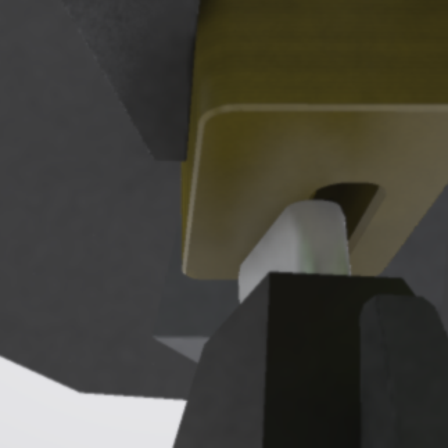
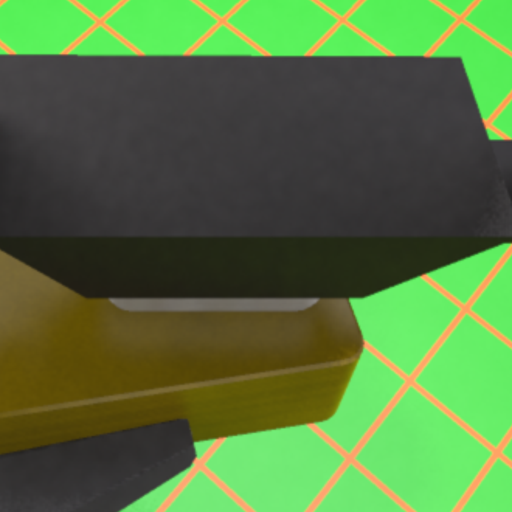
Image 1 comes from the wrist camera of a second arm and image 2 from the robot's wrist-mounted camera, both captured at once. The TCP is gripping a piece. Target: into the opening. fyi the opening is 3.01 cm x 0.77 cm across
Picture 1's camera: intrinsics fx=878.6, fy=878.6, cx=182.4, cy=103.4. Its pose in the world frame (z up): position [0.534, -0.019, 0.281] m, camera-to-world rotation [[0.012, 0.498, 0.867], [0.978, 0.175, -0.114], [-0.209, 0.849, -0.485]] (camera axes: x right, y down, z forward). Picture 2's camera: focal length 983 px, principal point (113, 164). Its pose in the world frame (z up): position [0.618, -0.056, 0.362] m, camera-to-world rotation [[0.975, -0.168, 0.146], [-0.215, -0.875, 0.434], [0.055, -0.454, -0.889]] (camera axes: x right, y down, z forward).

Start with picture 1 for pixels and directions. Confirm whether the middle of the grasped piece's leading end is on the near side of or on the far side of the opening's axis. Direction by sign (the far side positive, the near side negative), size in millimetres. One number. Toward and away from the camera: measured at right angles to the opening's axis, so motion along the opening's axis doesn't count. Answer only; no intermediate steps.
2.2

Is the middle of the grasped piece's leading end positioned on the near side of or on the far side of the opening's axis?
far side

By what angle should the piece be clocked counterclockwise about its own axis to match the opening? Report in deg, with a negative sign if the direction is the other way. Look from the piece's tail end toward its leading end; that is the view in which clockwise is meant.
9

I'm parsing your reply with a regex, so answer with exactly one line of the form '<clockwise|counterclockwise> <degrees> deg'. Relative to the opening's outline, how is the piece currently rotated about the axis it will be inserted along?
clockwise 9 deg

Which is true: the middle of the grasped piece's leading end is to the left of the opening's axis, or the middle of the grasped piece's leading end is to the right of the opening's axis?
left

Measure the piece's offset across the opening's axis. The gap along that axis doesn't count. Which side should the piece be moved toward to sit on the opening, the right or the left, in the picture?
right

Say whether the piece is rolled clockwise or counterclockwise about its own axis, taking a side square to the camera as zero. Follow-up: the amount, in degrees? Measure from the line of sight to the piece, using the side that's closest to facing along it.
clockwise, 19 degrees
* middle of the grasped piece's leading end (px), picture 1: (286, 240)
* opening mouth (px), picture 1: (330, 230)
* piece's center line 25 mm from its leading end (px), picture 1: (300, 432)
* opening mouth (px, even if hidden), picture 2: (179, 259)
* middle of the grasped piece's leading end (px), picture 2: (212, 288)
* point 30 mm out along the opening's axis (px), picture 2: (197, 113)
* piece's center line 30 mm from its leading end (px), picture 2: (237, 144)
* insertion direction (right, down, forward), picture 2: [-0.02, 0.64, 0.77]
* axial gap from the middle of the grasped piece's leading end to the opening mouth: 0.2 mm
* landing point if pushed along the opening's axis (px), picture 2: (212, 289)
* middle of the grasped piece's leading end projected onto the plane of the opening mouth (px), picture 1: (286, 239)
